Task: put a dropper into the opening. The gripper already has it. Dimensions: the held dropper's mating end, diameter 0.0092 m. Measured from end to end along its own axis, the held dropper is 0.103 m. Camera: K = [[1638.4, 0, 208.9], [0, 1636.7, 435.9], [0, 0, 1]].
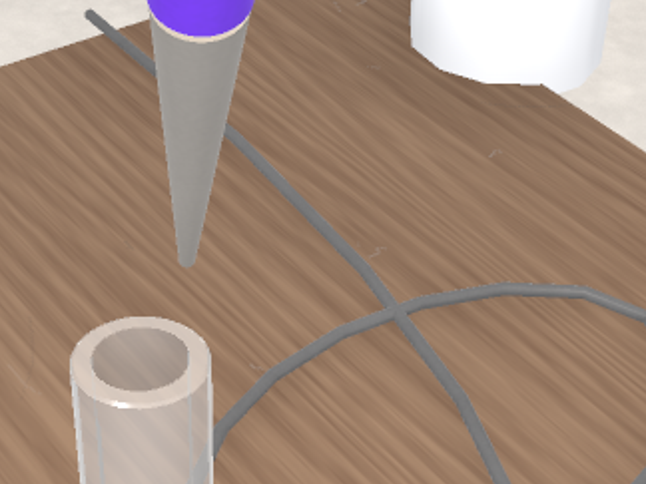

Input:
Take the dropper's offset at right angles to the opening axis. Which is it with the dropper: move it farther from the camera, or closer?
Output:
Move it closer to the camera, 9 mm.
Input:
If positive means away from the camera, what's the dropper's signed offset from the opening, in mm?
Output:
+9 mm
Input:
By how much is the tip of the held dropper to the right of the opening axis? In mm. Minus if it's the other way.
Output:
+6
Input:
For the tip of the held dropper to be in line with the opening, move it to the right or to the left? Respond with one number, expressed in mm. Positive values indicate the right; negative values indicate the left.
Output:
-6
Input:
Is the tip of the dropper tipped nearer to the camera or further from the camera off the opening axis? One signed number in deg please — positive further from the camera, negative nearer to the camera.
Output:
+23
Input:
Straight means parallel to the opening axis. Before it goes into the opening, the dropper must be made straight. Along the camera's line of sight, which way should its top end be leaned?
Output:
Away from the camera
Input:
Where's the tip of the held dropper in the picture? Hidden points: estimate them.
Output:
(186, 260)
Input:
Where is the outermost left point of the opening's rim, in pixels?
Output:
(90, 360)
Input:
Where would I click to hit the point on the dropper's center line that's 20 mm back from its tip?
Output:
(191, 160)
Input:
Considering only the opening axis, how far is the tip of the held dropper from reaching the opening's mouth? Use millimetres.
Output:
7 mm
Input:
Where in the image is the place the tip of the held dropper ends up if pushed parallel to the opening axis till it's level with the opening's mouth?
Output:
(188, 307)
